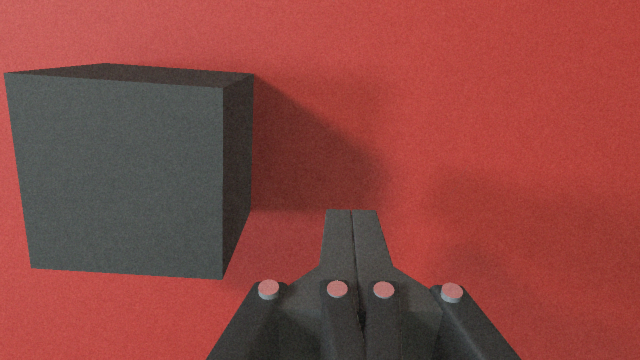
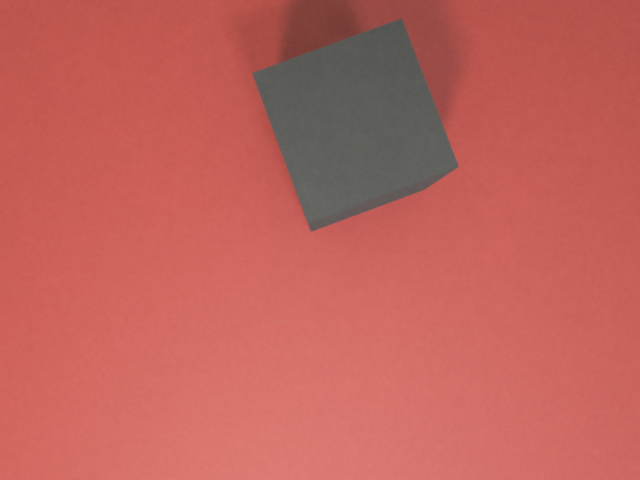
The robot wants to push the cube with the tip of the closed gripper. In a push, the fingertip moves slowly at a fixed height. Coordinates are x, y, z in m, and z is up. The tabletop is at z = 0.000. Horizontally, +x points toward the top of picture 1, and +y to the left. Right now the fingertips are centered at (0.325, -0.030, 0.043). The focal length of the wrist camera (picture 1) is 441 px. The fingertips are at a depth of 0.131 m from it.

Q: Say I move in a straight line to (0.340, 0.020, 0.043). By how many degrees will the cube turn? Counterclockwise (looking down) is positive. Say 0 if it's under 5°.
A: 0

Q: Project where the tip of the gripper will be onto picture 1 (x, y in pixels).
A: (178, 185)

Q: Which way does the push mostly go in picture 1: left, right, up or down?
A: left

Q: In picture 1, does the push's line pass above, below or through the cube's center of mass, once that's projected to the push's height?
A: Through it

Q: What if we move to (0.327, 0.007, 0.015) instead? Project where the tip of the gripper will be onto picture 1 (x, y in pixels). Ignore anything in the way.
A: (241, 195)

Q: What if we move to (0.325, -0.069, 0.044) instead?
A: (481, 235)

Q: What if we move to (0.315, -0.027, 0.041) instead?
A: (339, 261)
